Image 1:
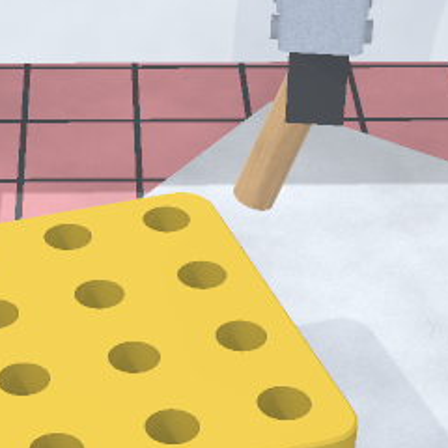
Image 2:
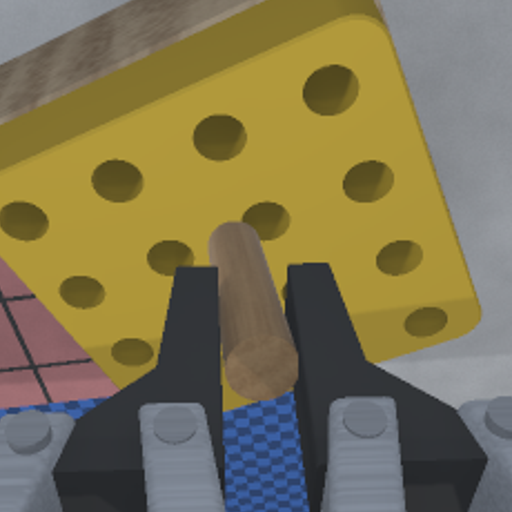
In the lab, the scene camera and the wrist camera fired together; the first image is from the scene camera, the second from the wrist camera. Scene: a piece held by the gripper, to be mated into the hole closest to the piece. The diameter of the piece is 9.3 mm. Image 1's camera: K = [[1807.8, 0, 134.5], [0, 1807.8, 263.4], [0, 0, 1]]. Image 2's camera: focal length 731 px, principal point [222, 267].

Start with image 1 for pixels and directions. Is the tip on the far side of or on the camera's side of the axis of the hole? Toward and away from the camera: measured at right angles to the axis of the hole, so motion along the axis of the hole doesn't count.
camera's side
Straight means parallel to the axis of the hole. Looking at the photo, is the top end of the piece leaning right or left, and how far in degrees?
Right, 18.8°
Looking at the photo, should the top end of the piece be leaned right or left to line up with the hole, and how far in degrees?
Left, 18.8°
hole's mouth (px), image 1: [241, 335]
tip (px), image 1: [253, 196]
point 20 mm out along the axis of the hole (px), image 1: [244, 262]
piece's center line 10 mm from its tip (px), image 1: [270, 160]
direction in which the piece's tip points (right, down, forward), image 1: [-0.32, 0.74, 0.60]
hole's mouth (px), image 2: [219, 138]
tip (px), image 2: [234, 245]
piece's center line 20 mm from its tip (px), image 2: [244, 292]
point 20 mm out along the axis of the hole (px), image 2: [222, 191]
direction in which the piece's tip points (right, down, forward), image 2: [-0.07, -0.38, 0.92]
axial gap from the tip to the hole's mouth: 38.2 mm
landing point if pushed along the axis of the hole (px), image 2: [226, 133]
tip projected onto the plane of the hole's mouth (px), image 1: [246, 340]
